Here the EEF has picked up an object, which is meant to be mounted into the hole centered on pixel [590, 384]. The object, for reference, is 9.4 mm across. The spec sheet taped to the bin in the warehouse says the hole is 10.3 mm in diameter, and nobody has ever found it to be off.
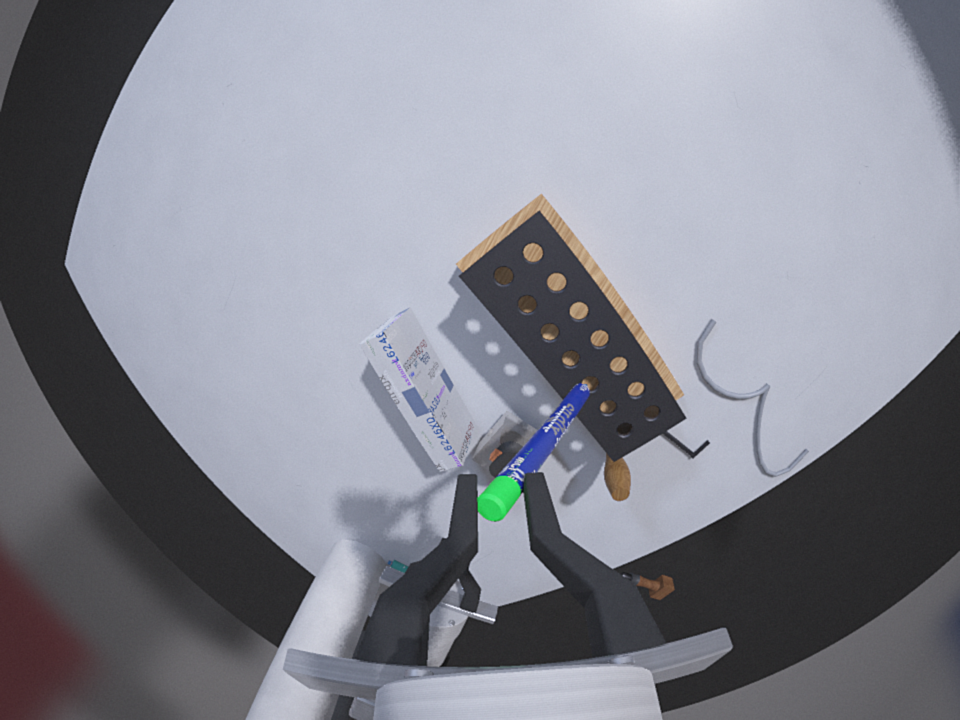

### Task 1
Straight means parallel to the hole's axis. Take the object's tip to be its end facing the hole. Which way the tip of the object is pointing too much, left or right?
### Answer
It points too much to the right.
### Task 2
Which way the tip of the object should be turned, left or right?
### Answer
It should be turned to the left.
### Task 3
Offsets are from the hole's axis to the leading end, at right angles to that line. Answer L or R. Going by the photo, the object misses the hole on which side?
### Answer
L
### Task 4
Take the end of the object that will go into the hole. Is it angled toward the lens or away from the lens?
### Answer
Away from the lens
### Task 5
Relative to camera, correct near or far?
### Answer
Far
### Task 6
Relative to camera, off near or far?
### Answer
Near
